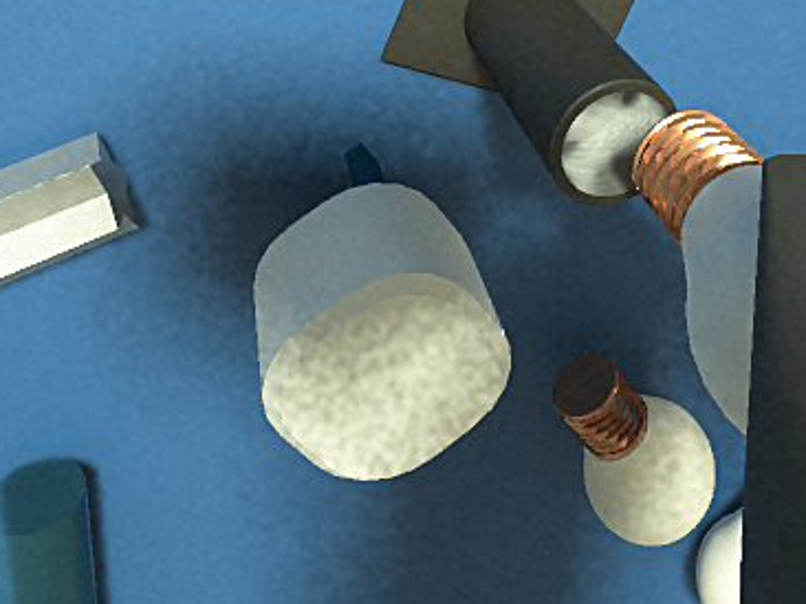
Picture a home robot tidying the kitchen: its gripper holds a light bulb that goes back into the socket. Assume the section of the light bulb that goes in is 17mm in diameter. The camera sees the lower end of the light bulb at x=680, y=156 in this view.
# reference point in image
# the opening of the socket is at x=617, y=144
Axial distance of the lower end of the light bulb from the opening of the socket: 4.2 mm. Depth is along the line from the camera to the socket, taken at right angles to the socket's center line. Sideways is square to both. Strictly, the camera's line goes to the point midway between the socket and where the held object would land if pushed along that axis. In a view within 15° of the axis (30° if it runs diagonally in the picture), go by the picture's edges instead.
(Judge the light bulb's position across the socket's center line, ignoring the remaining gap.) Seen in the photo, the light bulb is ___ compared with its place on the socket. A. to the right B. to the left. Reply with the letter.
A
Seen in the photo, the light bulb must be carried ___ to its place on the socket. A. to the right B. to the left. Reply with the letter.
B
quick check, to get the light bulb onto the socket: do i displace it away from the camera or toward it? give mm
toward the camera, 6.1 mm
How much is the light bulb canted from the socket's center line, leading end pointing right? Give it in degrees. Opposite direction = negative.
0
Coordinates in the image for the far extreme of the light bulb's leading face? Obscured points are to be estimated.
x=704, y=185
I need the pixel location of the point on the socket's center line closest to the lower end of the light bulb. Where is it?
x=628, y=159
